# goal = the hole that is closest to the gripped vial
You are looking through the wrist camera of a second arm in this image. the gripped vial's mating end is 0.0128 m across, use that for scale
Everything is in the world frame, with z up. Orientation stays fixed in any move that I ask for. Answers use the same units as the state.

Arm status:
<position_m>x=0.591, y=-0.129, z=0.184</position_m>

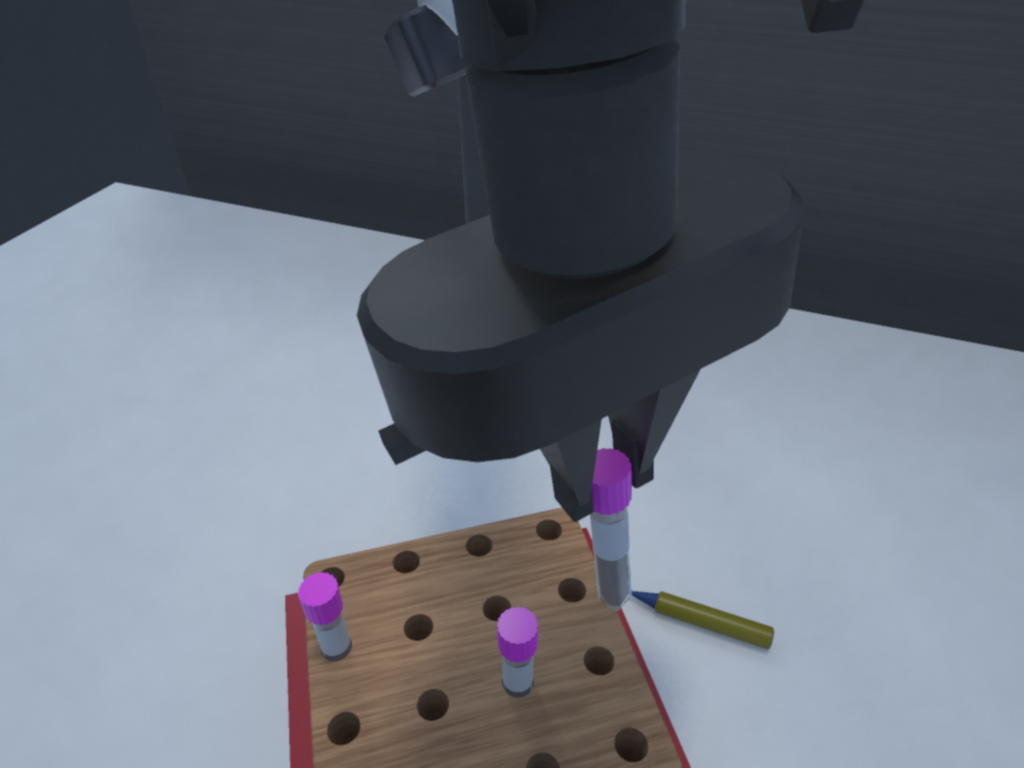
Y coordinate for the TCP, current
-0.129
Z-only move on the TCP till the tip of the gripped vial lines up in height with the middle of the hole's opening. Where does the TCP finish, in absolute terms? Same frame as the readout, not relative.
x=0.591, y=-0.129, z=0.133
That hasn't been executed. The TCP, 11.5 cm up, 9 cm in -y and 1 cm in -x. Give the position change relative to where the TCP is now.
x=-0.010, y=-0.090, z=0.115
